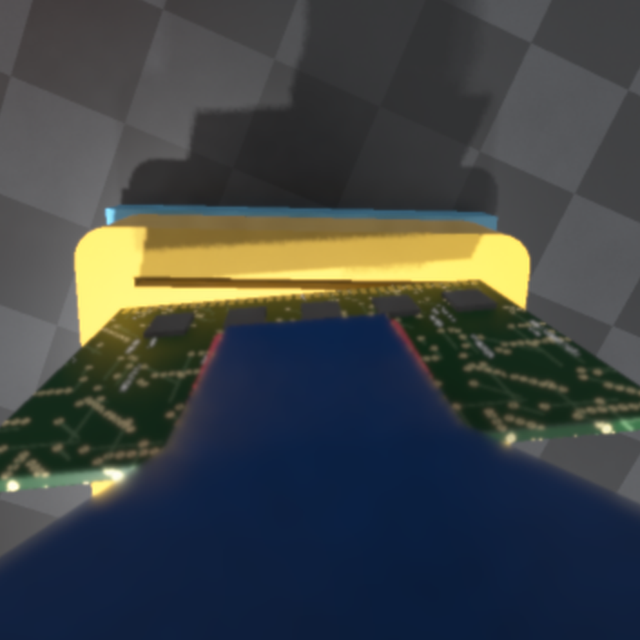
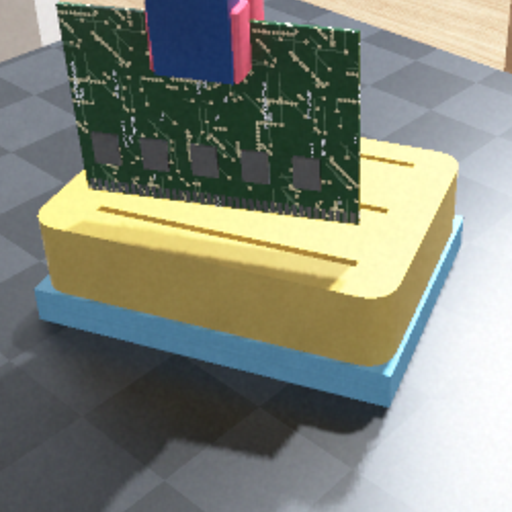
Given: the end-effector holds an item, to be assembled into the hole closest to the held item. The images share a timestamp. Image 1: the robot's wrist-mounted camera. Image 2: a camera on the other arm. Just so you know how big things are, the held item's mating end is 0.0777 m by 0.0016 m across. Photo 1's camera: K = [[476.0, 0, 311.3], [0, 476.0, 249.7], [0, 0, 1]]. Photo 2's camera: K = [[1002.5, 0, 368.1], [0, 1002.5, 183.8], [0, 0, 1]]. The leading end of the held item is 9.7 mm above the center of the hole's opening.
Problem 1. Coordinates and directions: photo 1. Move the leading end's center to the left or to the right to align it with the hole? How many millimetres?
0.0 mm
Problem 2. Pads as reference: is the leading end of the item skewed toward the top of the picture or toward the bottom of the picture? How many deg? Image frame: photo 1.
0 degrees
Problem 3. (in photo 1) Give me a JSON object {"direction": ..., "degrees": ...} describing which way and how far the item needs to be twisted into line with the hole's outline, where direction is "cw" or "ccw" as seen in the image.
{"direction": "cw", "degrees": 5}
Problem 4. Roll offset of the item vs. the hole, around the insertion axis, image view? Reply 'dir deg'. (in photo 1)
ccw 5
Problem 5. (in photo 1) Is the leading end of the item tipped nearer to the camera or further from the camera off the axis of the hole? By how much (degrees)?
0 degrees
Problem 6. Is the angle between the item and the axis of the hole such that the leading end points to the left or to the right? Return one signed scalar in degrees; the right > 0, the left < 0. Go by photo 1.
-1
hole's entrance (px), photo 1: (302,284)
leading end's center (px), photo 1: (303,296)
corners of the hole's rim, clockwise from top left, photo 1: (136,276), (462,281), (461,291), (137,287)
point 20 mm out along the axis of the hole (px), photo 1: (304,311)
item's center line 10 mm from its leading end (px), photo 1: (305,311)
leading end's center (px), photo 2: (220,205)
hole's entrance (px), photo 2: (223,234)
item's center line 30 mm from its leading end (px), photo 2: (211,107)
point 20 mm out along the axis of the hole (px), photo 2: (218,173)
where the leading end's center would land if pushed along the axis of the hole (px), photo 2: (223,234)
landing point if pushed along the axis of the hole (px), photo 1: (302,284)
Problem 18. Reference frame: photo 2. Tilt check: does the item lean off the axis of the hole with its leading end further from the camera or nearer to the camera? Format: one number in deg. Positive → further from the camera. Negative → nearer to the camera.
-1
